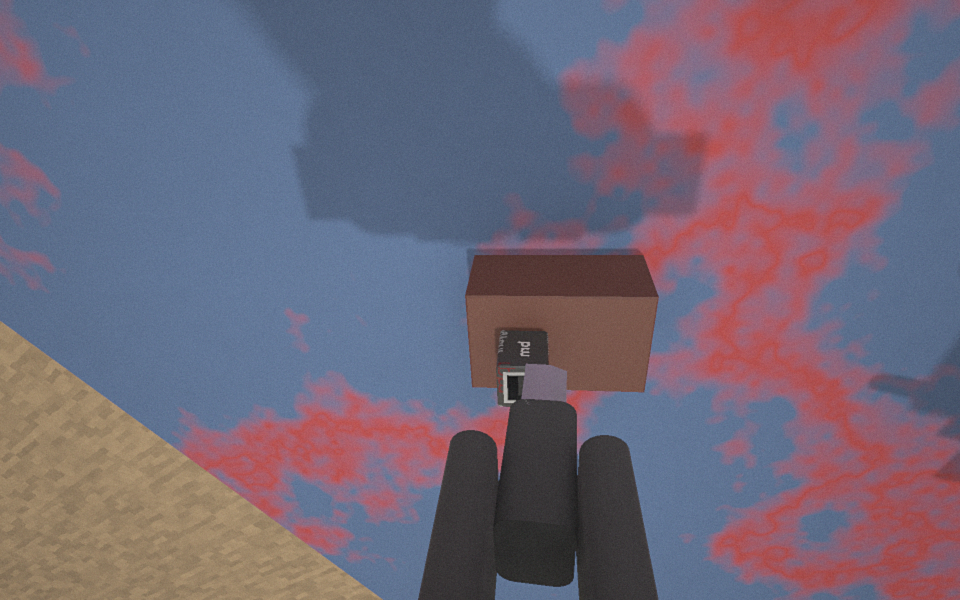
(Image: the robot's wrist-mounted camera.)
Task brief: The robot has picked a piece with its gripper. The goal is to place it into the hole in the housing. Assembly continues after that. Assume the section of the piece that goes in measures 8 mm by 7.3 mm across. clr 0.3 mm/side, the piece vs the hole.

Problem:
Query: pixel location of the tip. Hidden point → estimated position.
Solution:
(546, 381)
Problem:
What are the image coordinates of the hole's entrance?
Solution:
(522, 388)
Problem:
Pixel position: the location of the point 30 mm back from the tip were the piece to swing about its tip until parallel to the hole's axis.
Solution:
(547, 528)
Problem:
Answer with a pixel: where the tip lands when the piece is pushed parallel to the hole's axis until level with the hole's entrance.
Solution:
(545, 298)
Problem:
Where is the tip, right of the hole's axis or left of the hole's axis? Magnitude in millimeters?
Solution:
Right, 5.0 mm
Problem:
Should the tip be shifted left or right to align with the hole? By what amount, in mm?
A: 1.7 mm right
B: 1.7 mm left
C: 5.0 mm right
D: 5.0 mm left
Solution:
D
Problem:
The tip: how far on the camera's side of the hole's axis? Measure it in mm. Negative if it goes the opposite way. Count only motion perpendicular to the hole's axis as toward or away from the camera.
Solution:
27.3
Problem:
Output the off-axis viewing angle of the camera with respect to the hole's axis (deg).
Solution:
41 degrees
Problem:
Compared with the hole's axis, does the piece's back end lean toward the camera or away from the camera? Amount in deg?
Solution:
0 degrees
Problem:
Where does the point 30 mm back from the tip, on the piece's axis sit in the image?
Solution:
(536, 527)
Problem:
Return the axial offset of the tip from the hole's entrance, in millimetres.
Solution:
28.8 mm
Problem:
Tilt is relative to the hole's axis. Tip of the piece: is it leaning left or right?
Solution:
Right.
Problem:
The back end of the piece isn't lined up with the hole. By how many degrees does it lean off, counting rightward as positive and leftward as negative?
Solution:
-3°
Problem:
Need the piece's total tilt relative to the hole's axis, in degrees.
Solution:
3 degrees
